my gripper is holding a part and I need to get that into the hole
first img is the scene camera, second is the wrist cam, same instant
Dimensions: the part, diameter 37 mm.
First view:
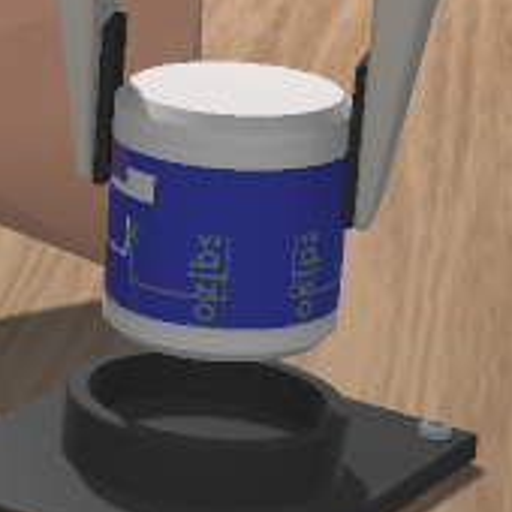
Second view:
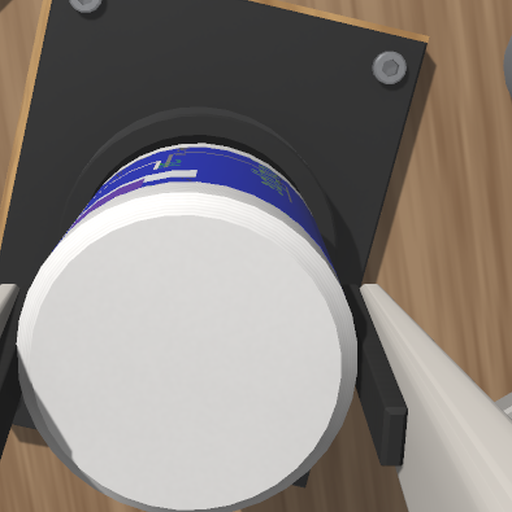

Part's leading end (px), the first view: [218, 327]
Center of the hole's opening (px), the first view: [208, 394]
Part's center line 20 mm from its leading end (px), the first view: [227, 205]
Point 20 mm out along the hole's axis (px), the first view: [222, 275]
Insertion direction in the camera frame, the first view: [-0.07, 0.92, 0.40]
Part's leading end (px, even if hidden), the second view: [198, 263]
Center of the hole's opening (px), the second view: [197, 252]
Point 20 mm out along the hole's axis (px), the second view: [198, 291]
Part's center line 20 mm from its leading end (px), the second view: [192, 307]
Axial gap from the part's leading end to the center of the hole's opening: 10.9 mm
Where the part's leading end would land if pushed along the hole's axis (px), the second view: [197, 244]
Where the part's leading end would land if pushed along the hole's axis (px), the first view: [210, 391]
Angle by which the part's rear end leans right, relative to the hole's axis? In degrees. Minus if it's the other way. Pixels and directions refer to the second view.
-3
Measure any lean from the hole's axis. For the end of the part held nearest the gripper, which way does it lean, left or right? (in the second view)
left
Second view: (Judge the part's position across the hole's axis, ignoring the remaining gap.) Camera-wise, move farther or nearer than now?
Farther
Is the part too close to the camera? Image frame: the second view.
Yes.
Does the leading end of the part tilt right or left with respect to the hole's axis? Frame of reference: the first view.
Right
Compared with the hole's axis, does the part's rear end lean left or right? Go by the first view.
Left
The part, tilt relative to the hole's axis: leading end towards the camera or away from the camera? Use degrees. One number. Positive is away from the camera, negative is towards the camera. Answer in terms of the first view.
-1
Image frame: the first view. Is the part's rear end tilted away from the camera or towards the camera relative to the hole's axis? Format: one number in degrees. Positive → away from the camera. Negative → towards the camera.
1
